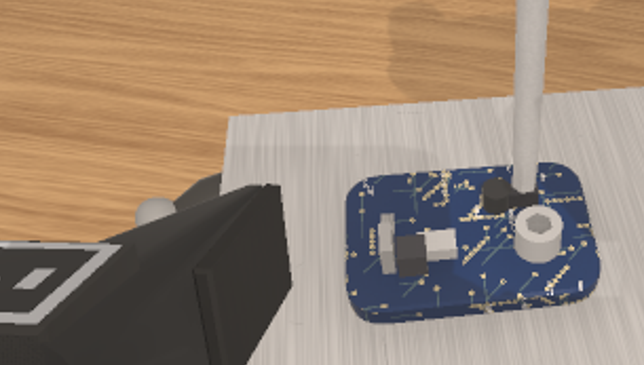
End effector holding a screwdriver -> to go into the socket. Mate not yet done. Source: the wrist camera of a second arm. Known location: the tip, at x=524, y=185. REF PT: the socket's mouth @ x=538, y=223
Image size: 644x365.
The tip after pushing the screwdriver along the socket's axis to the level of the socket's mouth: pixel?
x=523, y=203

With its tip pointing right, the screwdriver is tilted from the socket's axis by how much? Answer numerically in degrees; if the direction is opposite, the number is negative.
0

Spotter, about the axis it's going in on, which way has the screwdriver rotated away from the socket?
Clockwise

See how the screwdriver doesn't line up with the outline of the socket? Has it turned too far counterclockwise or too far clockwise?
clockwise

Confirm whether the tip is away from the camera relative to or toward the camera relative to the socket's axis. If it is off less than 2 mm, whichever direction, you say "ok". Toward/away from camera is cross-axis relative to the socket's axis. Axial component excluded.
away

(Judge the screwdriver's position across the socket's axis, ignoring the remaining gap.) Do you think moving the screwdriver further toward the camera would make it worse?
No

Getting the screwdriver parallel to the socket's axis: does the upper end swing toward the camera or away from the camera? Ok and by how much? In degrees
0 degrees

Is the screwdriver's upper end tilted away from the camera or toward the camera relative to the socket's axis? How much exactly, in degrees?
0 degrees

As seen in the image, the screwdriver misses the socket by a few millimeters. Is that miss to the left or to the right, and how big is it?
To the left, 4.1 mm

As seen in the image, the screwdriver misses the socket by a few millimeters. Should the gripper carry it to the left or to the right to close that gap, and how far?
To the right, 4.1 mm

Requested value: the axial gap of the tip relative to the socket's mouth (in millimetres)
6.8 mm

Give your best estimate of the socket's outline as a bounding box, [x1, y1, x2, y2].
[526, 213, 551, 234]
